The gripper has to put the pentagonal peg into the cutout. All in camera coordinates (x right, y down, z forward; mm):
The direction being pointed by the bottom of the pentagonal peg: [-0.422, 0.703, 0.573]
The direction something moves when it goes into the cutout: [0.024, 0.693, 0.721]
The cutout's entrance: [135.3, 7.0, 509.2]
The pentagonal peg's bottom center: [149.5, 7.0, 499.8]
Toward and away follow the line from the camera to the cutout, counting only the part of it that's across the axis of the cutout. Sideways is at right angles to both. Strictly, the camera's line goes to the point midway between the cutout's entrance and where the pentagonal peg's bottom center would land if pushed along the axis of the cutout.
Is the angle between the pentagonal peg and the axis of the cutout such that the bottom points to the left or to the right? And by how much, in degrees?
Left, 22°

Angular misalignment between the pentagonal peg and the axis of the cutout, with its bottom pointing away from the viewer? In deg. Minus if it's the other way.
-16

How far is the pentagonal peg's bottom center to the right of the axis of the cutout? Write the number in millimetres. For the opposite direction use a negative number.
15.8

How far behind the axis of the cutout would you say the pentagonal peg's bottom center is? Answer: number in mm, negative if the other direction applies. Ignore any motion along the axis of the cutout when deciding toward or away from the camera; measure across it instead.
-0.9
